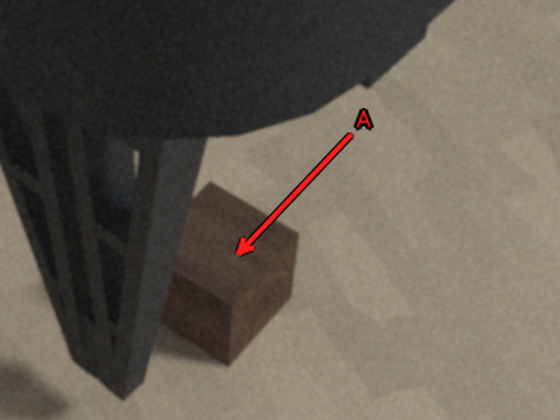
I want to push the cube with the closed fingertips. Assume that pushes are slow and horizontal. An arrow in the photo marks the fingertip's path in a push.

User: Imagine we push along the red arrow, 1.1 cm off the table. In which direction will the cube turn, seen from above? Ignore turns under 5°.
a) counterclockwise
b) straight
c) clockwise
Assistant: b
